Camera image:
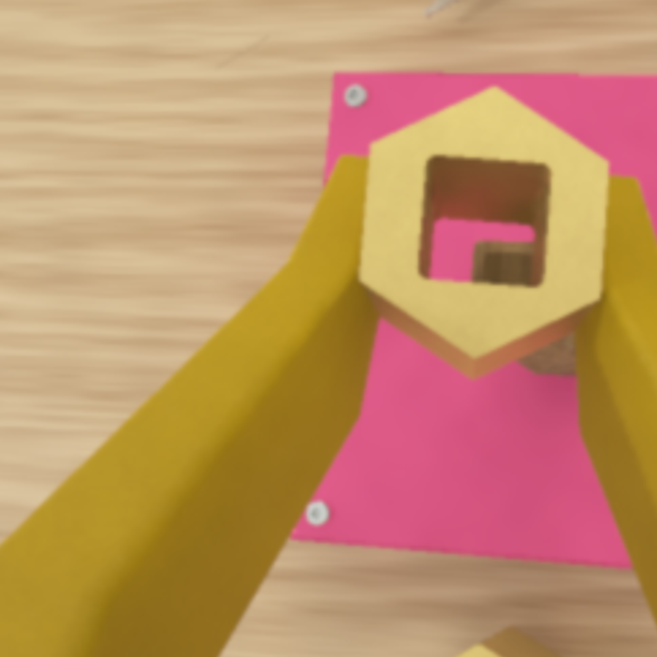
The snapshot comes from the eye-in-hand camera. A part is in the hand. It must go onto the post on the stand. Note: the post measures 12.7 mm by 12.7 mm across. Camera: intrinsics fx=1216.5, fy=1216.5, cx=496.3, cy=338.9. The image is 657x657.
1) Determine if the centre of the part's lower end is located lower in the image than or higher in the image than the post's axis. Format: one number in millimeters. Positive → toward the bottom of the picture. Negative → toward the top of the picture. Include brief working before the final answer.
Leading end at [481, 271], post at [513, 284]
Gap along the axis ≈ 7.1 mm
Pushed straight on, it lands at [491, 281]
Its miss has a component of 4.0 px toward the top of the picture
Scale that way ≈ 7.27 px/mm
Offset = 4.0 / 7.27 = 0.6 mm
Answer: -0.6
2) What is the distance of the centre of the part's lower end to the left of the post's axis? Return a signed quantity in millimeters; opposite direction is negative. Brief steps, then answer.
Leading end at [481, 271], post at [513, 284]
Gap along the axis ≈ 7.1 mm
Pushed straight on, it lands at [491, 281]
Its miss has a component of 22.1 px to the left
Scale that way ≈ 7.27 px/mm
Offset = 22.1 / 7.27 = 3.0 mm
Answer: 3.0
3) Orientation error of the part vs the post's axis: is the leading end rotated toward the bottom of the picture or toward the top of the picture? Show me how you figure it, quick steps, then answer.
Leading end at [481, 271]
30 mm back along its center line: [484, 226]
If it were straight, that would be at [427, 219]
The difference has a component of 8.5 px toward the bottom of the picture
At about 9.25 px/mm, that's 8.5 / 9.25 = 0.9 mm
Its back end leans asin(0.9 / 30) = 2° that way, so its leading end points toward the top of the picture
Answer: up
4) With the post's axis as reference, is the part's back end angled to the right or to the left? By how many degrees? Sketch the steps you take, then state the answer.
Leading end at [481, 271]
30 mm back along its center line: [484, 226]
If it were straight, that would be at [427, 219]
The difference has a component of 55.9 px to the right
At about 9.25 px/mm, that's 55.9 / 9.25 = 6.0 mm
Its back end leans asin(6.0 / 30) = 12° that way, so its leading end points to the left
Answer: right, 12 degrees
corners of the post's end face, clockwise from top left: [478, 245], [554, 247], [549, 324], [472, 320]
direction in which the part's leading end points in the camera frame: [-0.02, 0.10, 0.99]
